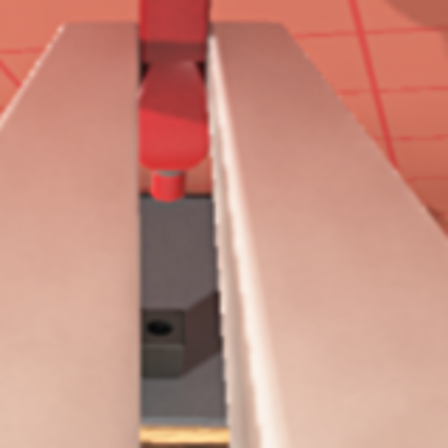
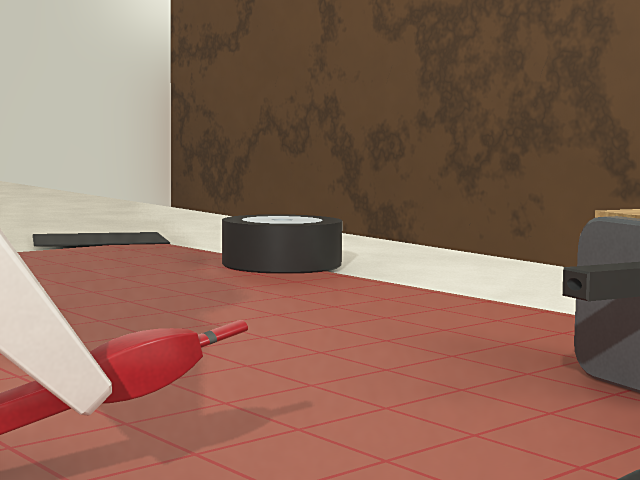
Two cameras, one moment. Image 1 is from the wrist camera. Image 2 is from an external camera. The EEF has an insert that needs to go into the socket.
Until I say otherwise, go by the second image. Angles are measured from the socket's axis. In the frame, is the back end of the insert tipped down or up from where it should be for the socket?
down
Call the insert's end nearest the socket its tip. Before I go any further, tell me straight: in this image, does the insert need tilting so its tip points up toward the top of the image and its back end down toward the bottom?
No
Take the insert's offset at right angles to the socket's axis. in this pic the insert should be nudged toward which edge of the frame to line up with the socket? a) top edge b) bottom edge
a
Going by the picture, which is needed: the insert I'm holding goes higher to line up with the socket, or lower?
higher
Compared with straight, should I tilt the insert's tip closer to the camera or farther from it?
Farther from the camera.
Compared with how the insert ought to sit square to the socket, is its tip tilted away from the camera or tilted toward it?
Toward it
